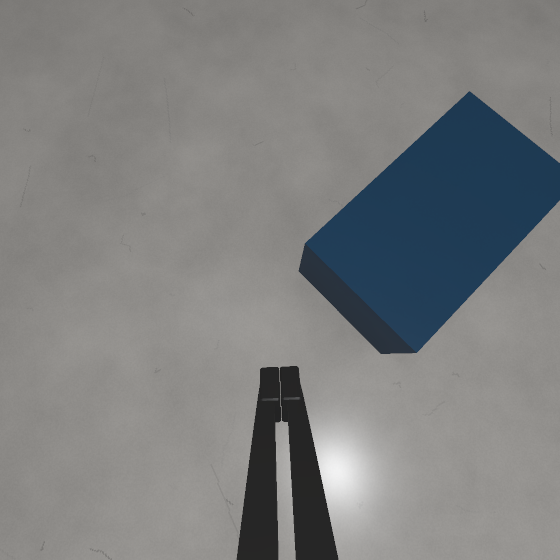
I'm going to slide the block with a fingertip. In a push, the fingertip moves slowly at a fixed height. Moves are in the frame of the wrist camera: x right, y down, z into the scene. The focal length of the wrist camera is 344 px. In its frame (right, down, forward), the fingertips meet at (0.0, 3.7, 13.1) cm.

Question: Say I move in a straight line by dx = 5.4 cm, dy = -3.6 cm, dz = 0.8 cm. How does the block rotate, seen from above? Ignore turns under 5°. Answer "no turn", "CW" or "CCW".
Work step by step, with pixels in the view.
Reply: The push goes from (279, 377) to (413, 283).
In the view, it goes mostly right.
The center of mass is at (422, 230). Projected to the push's height, it's at (440, 214).
The push's line passes below the center of mass.
Pushing right, below the center of mass, turns it counterclockwise.
Answer: CCW
